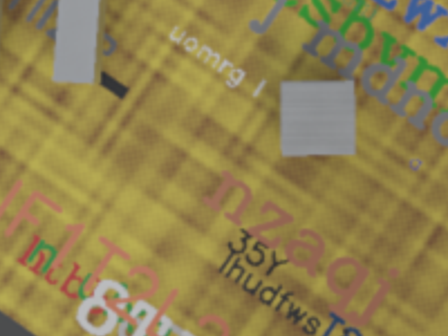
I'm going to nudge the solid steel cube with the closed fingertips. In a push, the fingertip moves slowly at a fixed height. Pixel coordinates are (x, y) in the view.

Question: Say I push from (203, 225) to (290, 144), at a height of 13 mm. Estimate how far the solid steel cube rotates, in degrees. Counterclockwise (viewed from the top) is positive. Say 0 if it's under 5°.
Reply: 0
